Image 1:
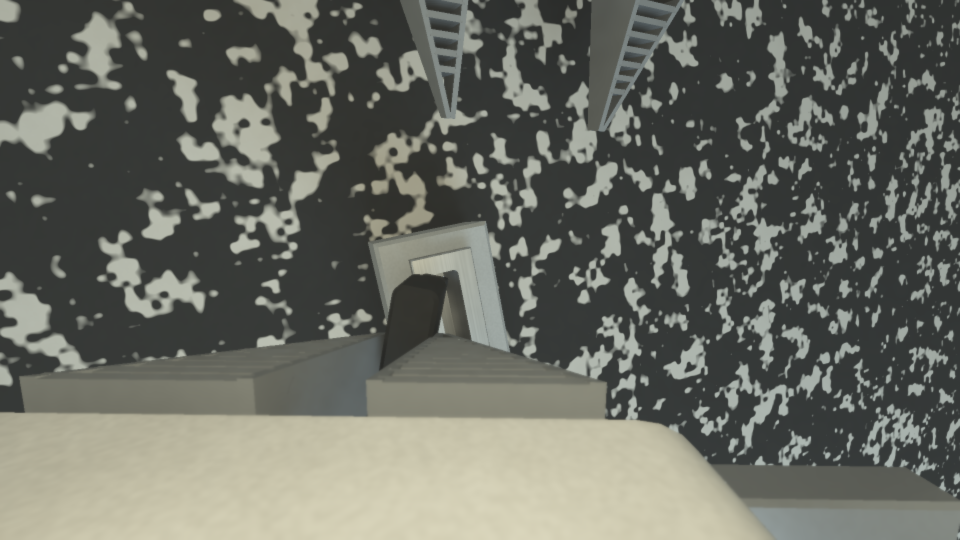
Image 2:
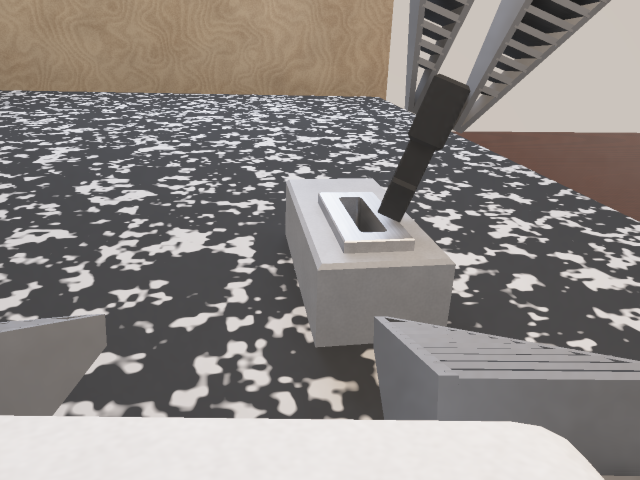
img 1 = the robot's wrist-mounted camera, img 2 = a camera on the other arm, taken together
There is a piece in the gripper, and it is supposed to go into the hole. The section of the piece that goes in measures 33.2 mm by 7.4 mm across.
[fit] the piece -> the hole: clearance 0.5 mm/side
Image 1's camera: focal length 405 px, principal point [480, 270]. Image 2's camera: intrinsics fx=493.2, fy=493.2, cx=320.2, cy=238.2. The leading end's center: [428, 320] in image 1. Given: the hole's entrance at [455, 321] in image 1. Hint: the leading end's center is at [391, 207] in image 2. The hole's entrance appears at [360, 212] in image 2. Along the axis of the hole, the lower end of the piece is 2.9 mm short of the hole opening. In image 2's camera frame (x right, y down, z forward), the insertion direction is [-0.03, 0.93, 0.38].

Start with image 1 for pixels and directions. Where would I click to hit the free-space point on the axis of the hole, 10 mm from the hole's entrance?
[464, 328]
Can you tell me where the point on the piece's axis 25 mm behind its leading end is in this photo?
[415, 346]
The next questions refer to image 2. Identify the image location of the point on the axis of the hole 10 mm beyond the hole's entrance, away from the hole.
[362, 183]
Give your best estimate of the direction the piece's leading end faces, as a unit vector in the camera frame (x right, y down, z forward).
[-0.37, 0.87, 0.32]
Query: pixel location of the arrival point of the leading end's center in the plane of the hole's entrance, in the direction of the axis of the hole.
[390, 215]
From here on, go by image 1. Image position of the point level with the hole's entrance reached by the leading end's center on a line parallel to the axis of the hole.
[427, 318]
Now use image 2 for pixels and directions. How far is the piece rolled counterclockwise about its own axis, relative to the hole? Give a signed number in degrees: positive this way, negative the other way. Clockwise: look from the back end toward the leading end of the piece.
-22
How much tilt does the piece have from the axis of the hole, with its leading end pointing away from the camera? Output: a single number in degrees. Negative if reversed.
-5
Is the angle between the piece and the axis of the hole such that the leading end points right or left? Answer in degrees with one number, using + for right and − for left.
-20
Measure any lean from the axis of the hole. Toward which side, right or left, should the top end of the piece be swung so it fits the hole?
left
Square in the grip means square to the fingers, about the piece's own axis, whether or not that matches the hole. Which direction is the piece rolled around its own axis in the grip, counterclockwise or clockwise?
clockwise
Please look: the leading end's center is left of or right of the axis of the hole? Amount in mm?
right, 9.8 mm
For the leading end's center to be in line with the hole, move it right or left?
left
